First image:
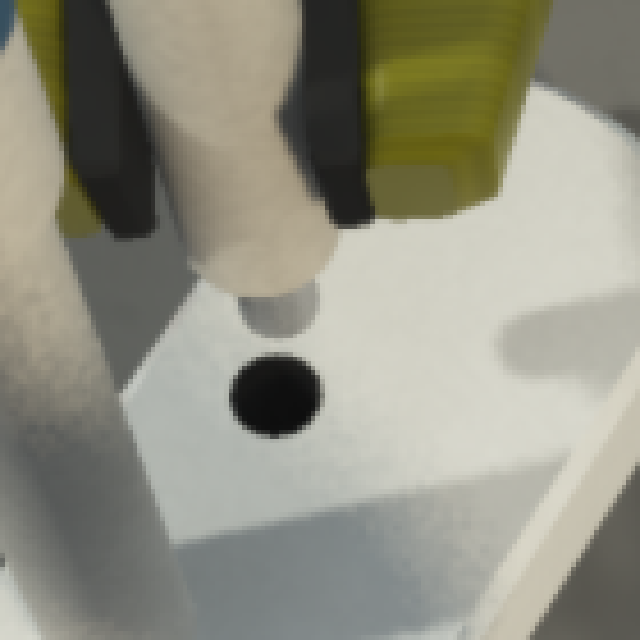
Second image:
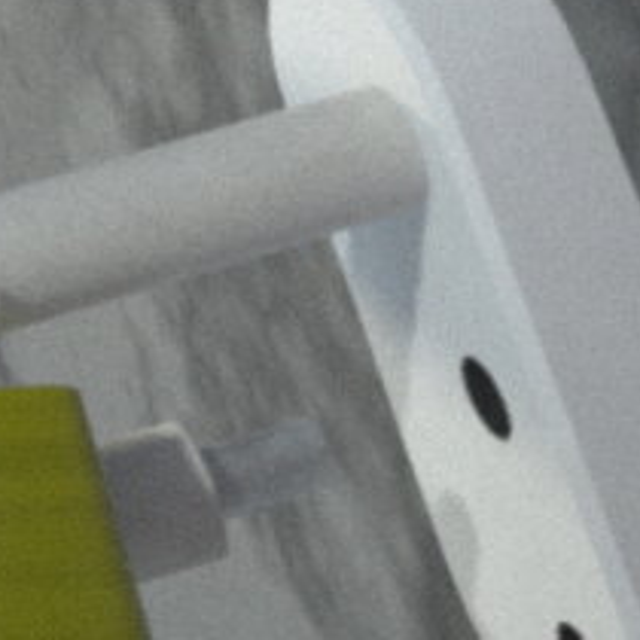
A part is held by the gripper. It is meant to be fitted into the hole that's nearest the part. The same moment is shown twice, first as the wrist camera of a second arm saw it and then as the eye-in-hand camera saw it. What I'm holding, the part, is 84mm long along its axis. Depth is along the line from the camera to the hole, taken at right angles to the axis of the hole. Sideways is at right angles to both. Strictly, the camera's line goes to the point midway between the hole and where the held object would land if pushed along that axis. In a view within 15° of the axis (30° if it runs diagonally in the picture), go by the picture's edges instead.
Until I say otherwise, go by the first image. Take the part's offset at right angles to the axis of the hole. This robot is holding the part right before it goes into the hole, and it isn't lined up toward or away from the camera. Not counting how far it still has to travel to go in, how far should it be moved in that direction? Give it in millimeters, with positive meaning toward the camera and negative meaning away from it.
-1 mm
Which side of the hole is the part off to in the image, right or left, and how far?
Right, 1 mm
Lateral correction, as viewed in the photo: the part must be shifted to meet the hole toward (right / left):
Left
